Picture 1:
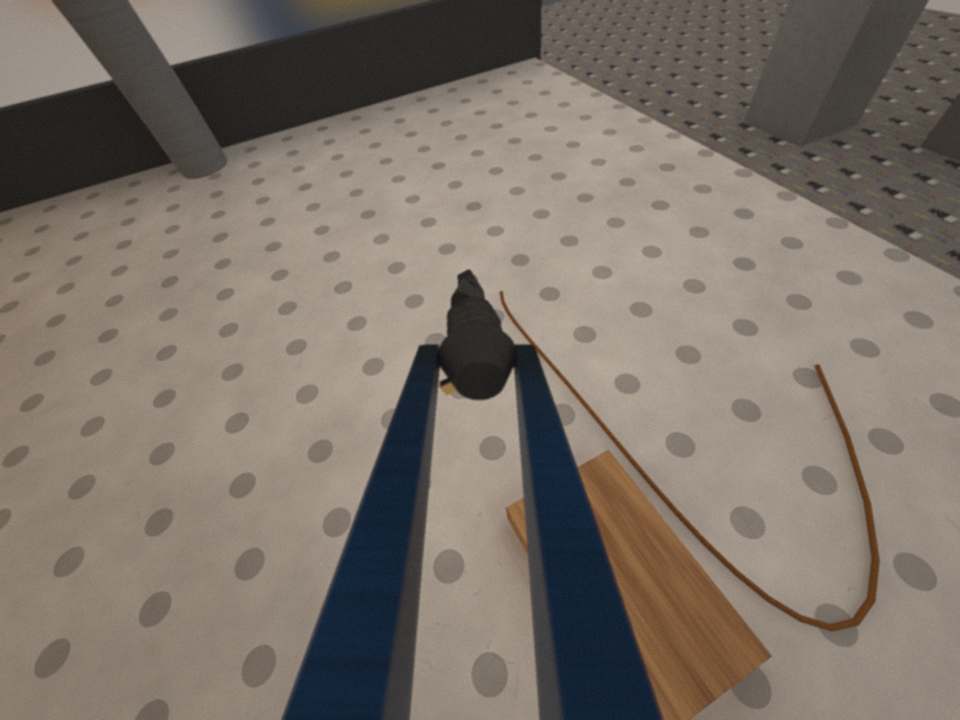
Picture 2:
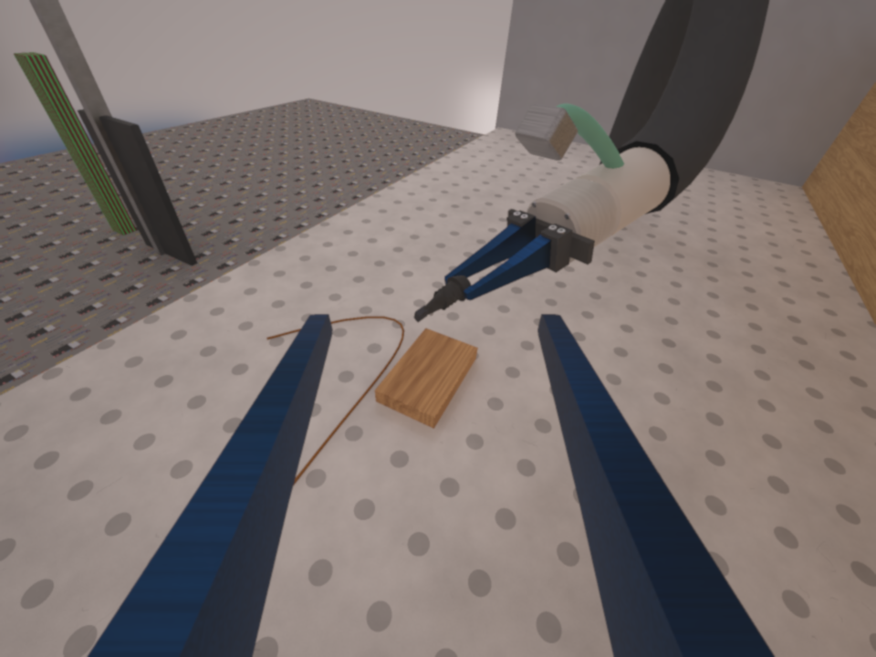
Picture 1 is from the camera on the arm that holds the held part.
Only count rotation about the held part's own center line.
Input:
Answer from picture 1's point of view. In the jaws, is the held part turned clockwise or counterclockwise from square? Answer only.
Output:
Counterclockwise

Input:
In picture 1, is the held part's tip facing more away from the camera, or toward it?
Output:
Away
